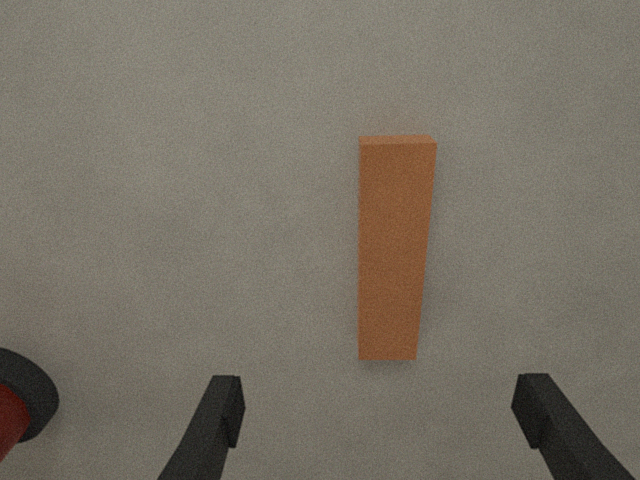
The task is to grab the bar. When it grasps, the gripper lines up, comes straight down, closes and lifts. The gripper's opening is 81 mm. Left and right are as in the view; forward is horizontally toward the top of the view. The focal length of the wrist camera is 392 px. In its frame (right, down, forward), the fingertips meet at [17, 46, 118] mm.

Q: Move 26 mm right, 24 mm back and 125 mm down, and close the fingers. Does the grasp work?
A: Yes

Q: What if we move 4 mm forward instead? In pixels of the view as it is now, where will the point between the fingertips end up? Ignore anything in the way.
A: [377, 381]

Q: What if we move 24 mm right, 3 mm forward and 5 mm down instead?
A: [452, 372]

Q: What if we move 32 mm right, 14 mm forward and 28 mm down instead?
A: [464, 300]

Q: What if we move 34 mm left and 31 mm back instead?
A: [270, 454]
